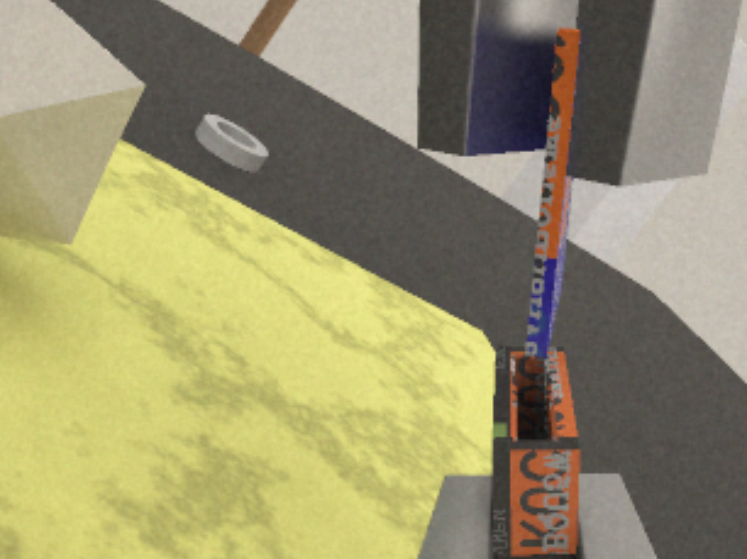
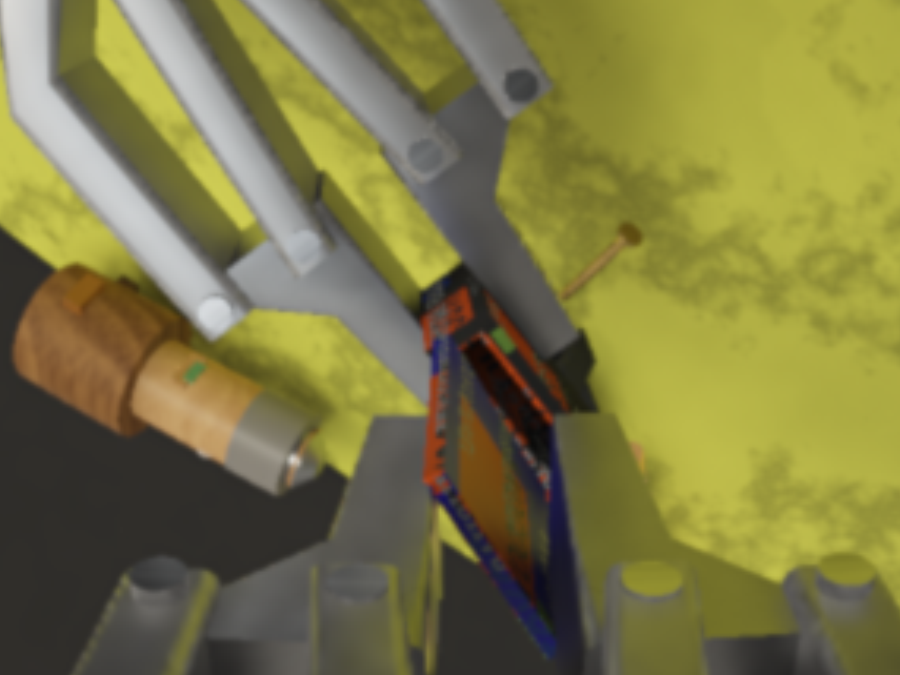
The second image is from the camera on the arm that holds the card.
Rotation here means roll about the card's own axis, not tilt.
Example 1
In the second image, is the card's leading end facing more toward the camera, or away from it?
away
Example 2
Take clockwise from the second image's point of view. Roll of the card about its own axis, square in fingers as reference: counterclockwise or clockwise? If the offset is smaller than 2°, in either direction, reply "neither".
counterclockwise
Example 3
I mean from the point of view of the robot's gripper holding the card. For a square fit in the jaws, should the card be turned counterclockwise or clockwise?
clockwise
